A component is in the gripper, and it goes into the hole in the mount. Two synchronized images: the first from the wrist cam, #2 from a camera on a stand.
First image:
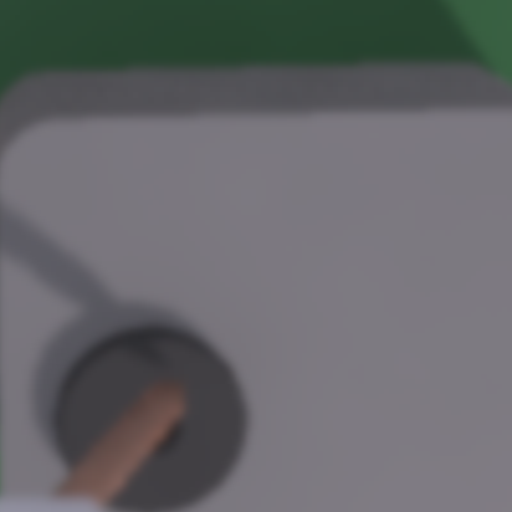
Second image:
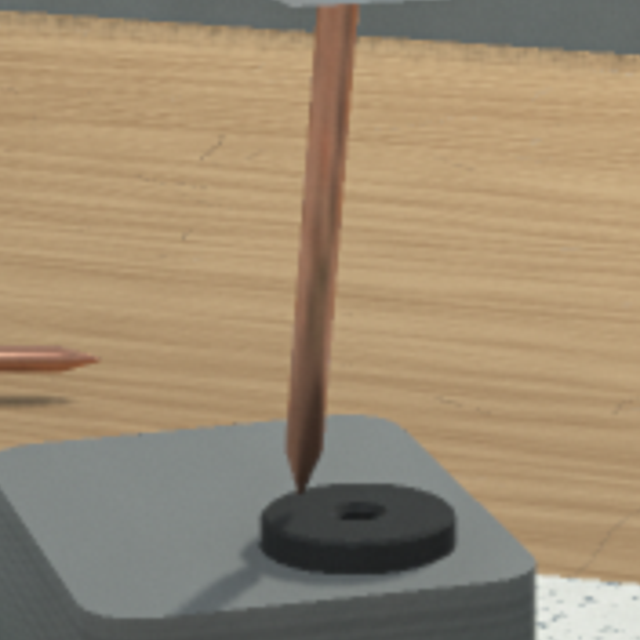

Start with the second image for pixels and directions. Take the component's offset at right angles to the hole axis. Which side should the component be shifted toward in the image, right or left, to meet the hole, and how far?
Right, 5.5 mm
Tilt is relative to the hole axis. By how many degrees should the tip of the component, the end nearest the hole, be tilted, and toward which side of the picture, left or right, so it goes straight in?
4° to the right
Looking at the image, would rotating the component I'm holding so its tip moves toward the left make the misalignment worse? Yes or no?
Yes
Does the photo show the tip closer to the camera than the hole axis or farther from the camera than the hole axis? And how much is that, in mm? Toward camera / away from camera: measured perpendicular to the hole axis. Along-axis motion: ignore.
Farther, 1.1 mm
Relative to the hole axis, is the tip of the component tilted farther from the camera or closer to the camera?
Farther
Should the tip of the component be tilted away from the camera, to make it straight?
No
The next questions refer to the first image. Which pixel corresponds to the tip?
[180, 383]
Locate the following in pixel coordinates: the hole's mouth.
[152, 428]
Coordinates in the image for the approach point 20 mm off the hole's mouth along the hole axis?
[174, 503]
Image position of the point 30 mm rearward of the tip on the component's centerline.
[88, 487]
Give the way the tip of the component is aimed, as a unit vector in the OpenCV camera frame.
[0.34, -0.34, 0.88]
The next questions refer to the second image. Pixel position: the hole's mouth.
[357, 511]
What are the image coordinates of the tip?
[300, 493]
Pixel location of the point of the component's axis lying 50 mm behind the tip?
[334, 54]
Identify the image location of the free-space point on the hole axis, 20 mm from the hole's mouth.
[354, 311]
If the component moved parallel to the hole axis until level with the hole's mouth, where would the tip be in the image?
[300, 508]
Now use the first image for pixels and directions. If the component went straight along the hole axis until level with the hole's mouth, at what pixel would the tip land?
[179, 378]
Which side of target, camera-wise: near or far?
Near.
